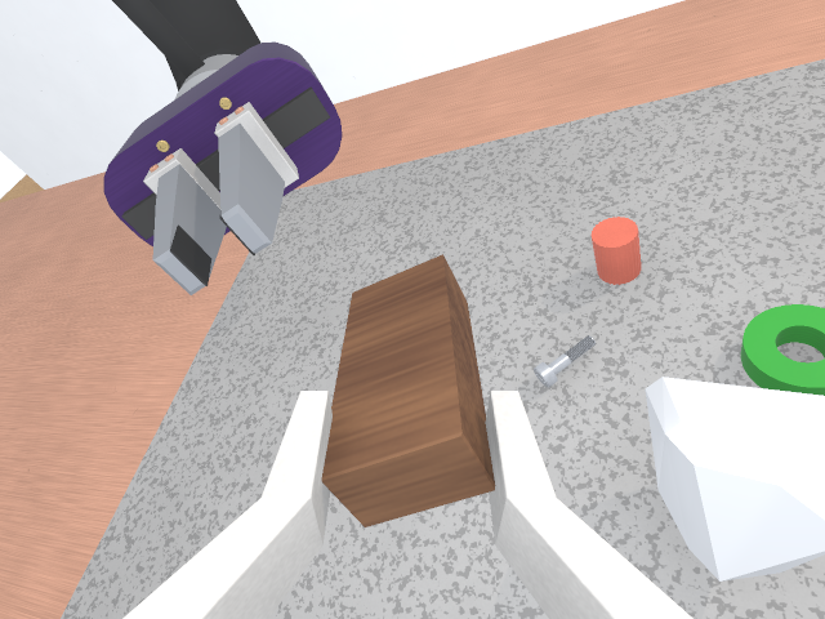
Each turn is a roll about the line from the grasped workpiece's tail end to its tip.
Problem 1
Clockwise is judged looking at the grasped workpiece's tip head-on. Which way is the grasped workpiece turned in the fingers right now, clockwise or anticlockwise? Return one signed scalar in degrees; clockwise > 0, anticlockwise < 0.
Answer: 26

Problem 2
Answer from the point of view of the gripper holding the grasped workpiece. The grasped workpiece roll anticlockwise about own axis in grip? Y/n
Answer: Yes

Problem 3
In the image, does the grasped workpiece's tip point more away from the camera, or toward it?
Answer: Away

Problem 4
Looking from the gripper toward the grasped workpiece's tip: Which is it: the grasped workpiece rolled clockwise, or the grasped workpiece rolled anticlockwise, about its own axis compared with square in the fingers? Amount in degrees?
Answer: 26 degrees anticlockwise
